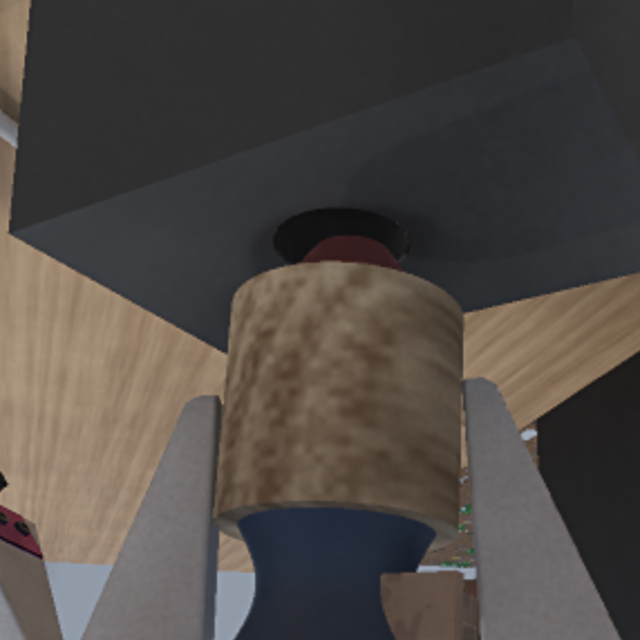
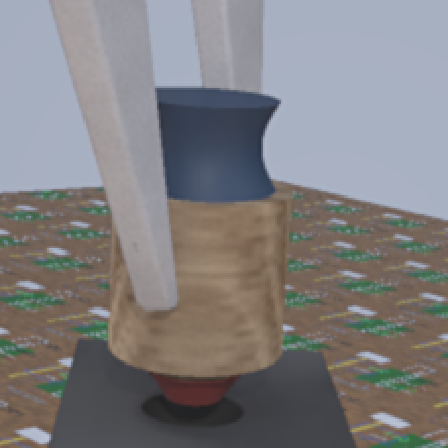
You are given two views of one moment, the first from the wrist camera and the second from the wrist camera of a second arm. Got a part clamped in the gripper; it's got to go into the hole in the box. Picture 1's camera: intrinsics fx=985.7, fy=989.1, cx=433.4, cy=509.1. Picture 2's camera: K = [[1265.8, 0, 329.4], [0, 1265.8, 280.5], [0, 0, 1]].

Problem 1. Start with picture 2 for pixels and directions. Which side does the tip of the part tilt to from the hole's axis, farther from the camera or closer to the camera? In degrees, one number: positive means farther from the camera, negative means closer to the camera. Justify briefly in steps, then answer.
If it were straight, the part would be seen about 72° from end-on
It's seen about 69° from end-on
Its tail end leans 72 - 69 = 3° closer to the camera, so its tip points farther from the camera
Final answer: 3

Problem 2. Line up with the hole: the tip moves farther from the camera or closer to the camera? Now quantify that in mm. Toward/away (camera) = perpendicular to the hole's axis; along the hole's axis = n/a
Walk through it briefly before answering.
Picture 2: tip at [193, 395], hole at [193, 408]
Picture 1: tip at [352, 254], hole at [341, 244]
Let g be the gap along the axis, d the offset away from picture 2's camera, and s the offset to the right in picture 2
s ≈ -0.1 mm
In picture 2 it looks 2.4 mm out along the axis: 0.95 g + 0.33 d = 2.4
In picture 1 it looks 1.5 mm across the axis (right is positive): 0.87 d + 0.5 s = 1.5
Solving: g = 1.9 mm, d = 1.8 mm
Final answer: Closer, 1.8 mm

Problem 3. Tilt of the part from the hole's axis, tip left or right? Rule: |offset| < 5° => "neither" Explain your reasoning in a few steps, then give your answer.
Tip at [193, 395]
50 mm back along its center line: [206, 118]
If it were straight, that would be at [212, 117]
The difference has a component of 5.9 px left
At about 5.9 px/mm, that's 5.9 / 5.9 = 1.0 mm
Its tail end leans asin(1.0 / 50) = 1° that way, so its tip points right
Final answer: neither

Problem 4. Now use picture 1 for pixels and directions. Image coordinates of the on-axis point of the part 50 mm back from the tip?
[332, 624]

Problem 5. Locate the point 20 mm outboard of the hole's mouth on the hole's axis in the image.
[341, 382]

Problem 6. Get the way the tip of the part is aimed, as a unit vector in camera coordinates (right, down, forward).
[0.03, -0.97, 0.24]

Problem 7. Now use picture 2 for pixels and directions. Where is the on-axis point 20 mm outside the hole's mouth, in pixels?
[200, 300]

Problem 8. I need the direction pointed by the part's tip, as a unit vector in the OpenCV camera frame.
[-0.07, 0.96, 0.27]

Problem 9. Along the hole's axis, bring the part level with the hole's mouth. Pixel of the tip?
[192, 405]

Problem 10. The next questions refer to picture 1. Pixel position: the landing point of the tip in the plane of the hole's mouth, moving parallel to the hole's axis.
[352, 241]

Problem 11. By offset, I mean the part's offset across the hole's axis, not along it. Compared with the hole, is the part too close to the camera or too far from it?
Too close

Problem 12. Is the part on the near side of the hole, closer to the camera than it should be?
Yes
